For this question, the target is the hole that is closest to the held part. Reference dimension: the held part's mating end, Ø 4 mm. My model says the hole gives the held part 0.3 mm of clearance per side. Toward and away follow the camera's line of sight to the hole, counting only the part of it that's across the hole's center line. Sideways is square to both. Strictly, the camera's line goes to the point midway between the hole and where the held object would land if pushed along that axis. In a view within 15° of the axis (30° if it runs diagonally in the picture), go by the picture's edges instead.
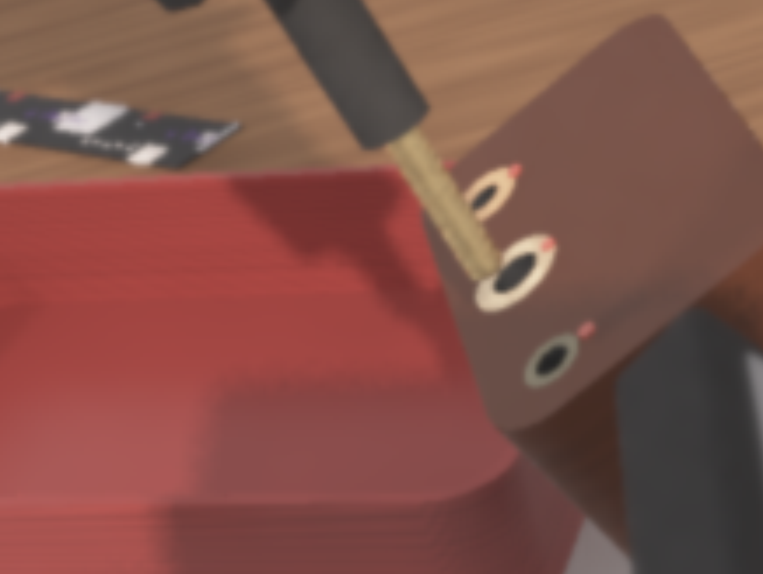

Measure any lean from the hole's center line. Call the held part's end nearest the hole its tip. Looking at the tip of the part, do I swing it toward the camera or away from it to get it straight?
Away

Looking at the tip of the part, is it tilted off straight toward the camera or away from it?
Toward

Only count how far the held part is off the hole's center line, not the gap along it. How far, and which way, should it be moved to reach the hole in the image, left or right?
1.7 mm left

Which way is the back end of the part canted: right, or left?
It's canted right.

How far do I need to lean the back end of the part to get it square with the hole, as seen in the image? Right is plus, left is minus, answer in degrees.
-10°
